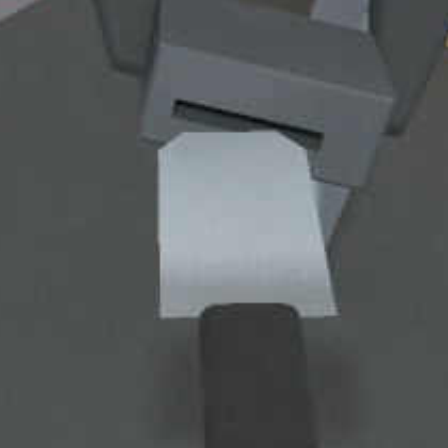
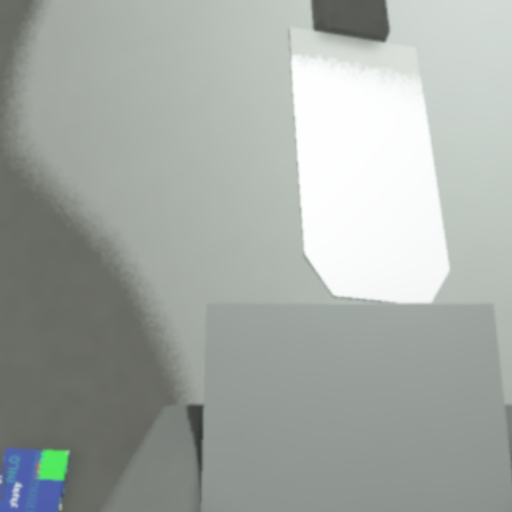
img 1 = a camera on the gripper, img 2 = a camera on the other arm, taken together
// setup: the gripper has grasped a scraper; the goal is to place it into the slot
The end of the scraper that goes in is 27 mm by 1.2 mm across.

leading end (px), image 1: (229, 133)
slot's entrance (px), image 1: (248, 125)
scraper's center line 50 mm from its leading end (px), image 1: (243, 272)
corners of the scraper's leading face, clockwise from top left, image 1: (184, 132), (275, 131), (275, 134), (184, 135)
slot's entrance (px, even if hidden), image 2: (361, 331)
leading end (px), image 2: (381, 301)
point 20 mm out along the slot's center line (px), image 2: (356, 233)
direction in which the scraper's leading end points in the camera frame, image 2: [0.04, 0.88, -0.48]
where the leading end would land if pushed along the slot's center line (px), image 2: (383, 332)
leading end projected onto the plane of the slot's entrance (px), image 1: (228, 121)
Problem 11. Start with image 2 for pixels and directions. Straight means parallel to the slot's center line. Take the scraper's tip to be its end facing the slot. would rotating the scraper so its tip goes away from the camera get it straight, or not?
yes
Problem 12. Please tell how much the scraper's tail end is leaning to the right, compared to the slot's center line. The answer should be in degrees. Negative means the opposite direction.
-3
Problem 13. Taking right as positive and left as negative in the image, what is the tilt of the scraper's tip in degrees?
3°
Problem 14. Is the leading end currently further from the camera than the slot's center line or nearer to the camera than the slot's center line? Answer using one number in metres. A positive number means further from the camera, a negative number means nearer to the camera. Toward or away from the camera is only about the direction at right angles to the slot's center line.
0.0006
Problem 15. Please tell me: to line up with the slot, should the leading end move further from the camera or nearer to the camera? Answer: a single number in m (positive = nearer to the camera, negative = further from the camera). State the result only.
0.0006
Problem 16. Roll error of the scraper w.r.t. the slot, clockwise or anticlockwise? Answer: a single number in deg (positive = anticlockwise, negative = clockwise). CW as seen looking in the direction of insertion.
14
